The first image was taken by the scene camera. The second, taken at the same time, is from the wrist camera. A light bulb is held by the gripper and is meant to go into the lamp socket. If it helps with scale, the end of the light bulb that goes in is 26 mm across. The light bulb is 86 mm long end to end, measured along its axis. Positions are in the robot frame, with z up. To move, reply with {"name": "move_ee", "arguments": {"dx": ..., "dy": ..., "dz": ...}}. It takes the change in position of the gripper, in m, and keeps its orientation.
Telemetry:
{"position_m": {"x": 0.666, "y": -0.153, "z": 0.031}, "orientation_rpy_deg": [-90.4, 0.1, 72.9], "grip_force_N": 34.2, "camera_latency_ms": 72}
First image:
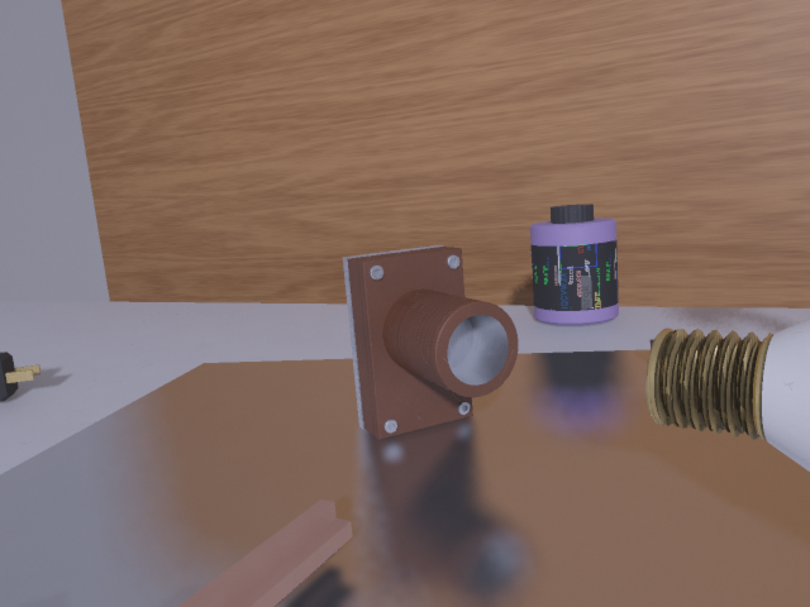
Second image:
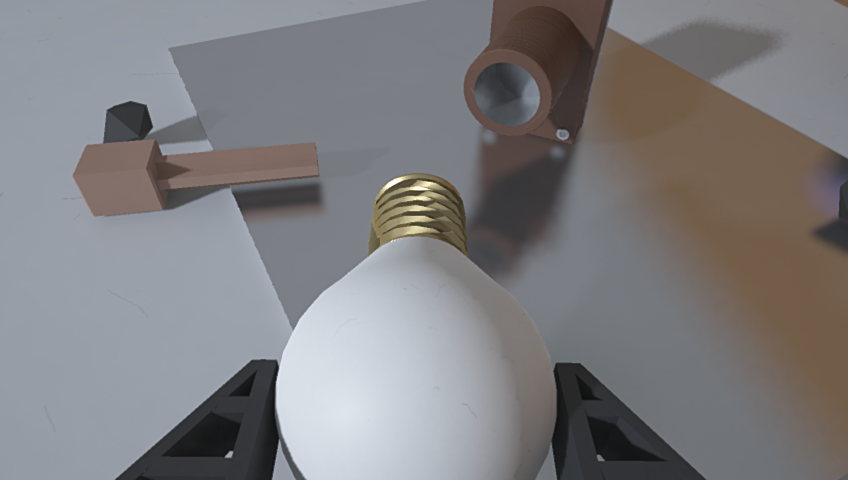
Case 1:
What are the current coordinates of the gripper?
{"x": 0.666, "y": -0.153, "z": 0.031}
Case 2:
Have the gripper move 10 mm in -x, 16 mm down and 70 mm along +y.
{"name": "move_ee", "arguments": {"dx": -0.010, "dy": 0.070, "dz": -0.016}}
